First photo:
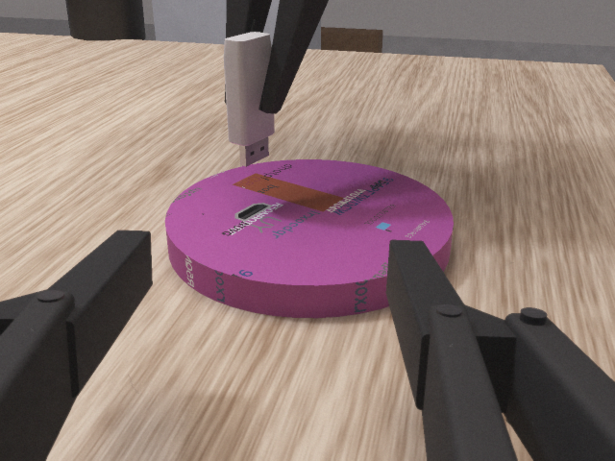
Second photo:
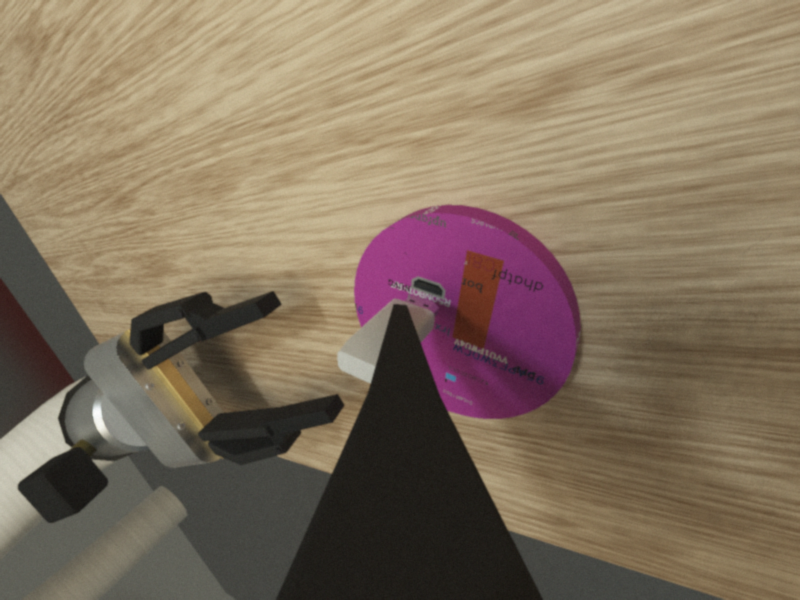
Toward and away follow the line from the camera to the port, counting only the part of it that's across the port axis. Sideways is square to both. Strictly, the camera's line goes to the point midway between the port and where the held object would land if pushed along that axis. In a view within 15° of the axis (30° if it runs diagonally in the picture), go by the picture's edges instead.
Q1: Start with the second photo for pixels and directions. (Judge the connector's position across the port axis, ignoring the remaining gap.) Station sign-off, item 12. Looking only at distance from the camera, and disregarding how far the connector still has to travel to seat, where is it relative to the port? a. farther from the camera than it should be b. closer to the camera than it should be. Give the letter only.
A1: b
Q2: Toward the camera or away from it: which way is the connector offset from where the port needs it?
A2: Toward
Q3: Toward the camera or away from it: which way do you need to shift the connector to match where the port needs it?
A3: Away
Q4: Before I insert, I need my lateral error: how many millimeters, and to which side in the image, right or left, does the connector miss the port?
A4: 3.4 mm, right
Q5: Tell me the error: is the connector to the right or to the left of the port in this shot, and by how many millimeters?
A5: To the right, 3.4 millimeters
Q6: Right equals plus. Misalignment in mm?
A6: 3.4 mm
